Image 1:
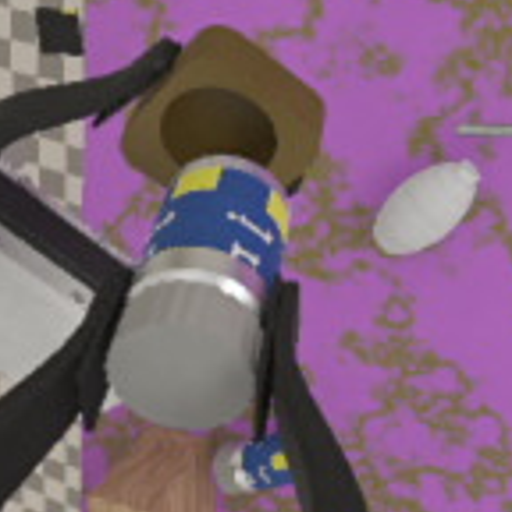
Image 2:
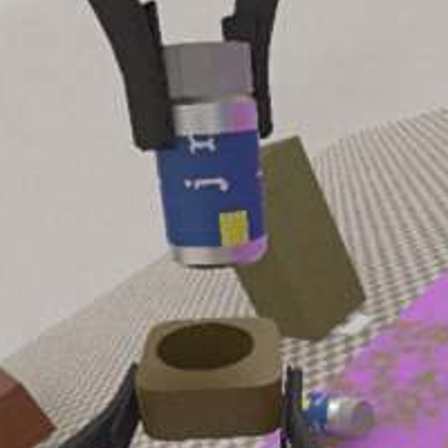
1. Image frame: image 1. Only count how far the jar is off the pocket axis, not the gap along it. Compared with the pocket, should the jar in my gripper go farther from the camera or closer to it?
It should go farther from the camera.
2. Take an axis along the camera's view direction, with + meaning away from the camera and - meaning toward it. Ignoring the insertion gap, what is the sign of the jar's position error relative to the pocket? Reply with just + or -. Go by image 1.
-
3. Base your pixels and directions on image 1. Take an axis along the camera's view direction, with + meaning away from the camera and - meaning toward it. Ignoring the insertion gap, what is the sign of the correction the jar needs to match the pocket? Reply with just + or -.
+
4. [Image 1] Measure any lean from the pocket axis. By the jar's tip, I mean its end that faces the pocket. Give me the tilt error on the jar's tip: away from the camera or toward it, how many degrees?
Away from the camera, 6°
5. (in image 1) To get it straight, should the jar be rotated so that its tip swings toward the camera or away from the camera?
Toward the camera
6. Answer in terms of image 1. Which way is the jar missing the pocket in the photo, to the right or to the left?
It's missing it to the right.
